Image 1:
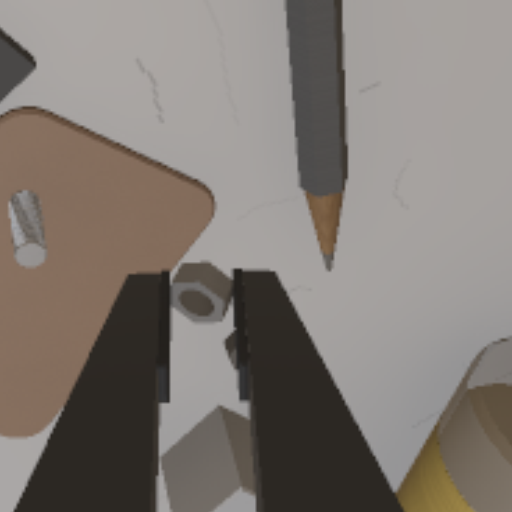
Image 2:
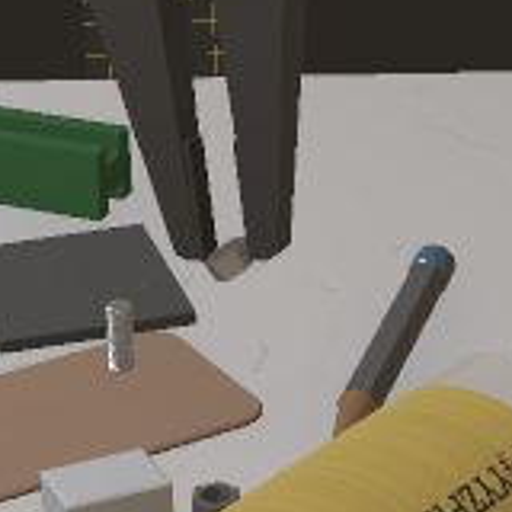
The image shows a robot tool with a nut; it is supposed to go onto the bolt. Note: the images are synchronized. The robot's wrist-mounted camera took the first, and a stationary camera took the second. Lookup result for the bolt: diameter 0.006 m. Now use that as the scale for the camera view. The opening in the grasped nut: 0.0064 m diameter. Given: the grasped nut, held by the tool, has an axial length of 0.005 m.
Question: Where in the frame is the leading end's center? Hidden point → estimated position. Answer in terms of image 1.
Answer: (206, 281)
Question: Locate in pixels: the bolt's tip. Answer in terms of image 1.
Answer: (30, 255)
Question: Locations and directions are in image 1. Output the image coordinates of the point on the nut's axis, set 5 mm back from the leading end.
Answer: (196, 302)
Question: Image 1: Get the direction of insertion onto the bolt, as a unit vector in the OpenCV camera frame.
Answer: [-0.19, -0.66, 0.73]
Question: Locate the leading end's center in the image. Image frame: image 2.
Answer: (237, 269)
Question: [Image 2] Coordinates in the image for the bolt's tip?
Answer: (118, 304)
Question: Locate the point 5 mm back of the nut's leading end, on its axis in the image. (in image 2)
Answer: (224, 250)
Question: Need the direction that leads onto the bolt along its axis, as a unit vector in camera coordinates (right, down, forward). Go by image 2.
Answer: [0.07, 0.93, 0.36]
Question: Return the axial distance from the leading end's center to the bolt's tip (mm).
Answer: 14 mm
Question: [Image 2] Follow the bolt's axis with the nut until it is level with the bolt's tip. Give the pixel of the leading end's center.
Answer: (239, 325)
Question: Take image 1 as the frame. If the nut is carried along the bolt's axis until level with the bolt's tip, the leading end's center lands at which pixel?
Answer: (192, 231)
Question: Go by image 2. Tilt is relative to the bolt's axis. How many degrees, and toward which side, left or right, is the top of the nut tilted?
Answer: 31.3 degrees, left
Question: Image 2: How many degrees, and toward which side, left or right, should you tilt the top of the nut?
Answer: 31.3 degrees, right
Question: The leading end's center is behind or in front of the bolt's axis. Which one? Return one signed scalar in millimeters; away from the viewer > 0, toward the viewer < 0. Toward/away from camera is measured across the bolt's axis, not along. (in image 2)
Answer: -12
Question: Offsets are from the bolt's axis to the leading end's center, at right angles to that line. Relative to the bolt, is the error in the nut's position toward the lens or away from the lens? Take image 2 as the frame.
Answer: Toward the lens
